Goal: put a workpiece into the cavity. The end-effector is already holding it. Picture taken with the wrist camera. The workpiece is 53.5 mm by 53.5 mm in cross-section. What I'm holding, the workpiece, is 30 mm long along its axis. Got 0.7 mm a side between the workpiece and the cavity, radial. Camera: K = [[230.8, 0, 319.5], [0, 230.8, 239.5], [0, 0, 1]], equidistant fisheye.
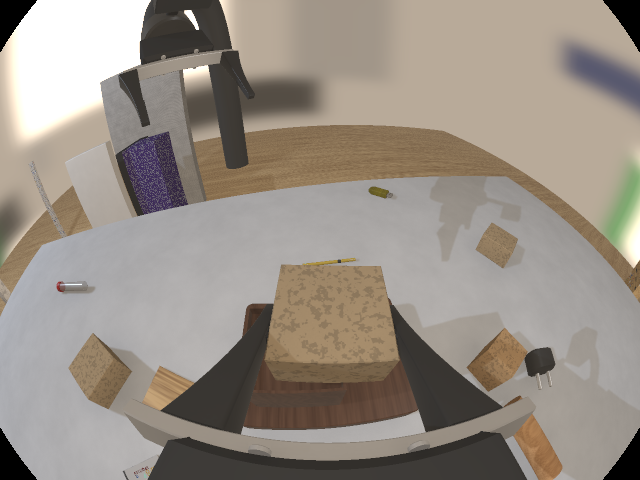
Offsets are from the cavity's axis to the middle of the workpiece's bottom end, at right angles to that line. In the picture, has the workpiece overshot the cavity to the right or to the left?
It has overshot to the right.
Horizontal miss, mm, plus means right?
22.4 mm
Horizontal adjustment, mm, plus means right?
-22.4 mm
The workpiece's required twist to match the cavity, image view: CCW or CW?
CCW
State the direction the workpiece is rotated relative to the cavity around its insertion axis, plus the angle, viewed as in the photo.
clockwise, 5°
